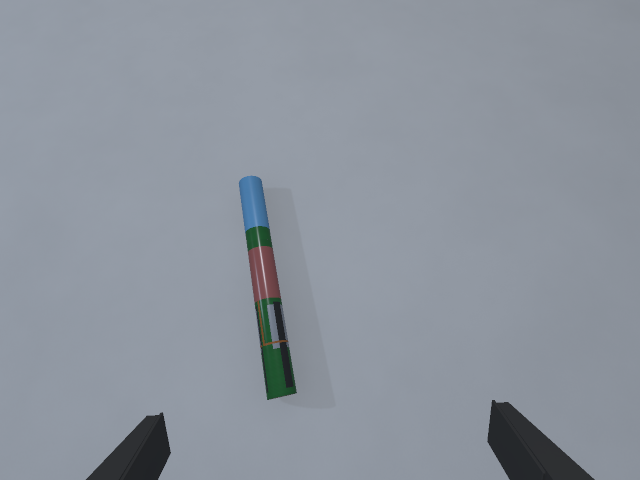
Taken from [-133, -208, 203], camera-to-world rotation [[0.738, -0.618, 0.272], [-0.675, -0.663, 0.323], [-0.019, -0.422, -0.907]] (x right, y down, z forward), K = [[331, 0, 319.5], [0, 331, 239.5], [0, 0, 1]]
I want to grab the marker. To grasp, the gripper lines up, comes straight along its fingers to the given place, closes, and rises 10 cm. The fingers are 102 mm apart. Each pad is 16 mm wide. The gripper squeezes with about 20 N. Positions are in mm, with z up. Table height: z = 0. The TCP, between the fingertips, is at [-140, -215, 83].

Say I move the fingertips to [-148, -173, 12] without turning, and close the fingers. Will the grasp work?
Yes.
